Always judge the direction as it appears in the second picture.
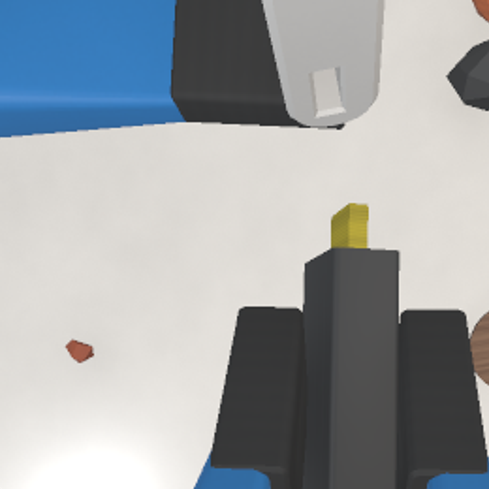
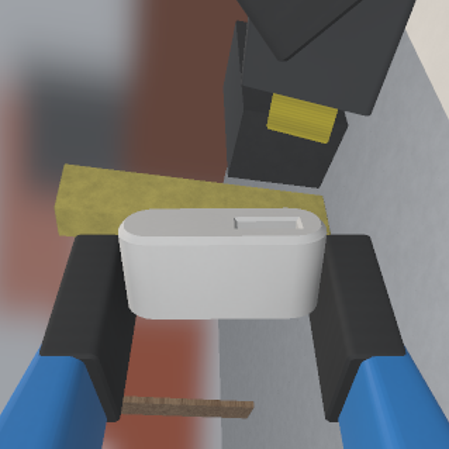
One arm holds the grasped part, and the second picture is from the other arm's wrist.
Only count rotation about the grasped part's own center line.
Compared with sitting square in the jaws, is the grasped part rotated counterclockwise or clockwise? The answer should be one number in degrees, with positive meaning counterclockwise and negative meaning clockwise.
-17
